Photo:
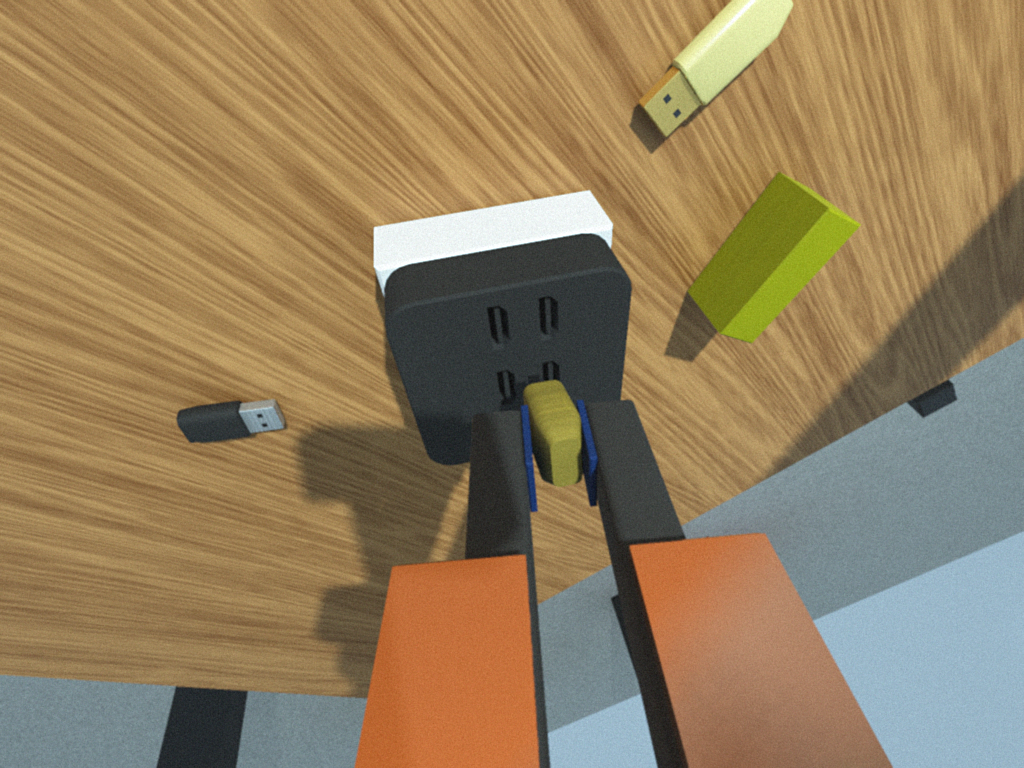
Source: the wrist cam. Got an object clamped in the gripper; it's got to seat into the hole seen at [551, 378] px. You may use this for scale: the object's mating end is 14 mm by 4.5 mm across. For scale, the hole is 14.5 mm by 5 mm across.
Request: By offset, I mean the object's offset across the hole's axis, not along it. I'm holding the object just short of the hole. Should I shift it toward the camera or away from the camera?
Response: I should shift it away from the camera.

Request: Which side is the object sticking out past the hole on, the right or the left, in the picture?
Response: left

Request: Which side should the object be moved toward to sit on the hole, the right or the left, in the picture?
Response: right

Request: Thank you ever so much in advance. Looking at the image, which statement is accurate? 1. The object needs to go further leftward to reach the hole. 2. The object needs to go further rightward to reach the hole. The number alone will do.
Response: 2

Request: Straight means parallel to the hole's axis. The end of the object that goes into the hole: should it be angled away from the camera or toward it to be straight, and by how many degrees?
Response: Toward the camera, 17.6°
